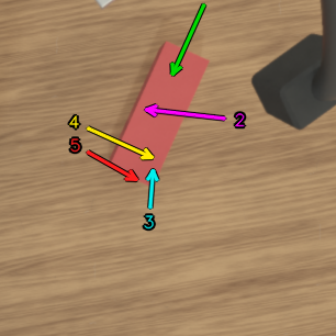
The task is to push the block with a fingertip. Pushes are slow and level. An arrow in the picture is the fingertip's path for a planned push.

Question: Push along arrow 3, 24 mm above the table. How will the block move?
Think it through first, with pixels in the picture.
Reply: The push goes from (150, 207) to (153, 170).
In the picture, it goes mostly up.
The center of mass is at (156, 113).
The push's line passes through the center of mass.
Pushing up, through the center of mass, slides it with almost no turn.
Answer: It slides along with almost no turn.
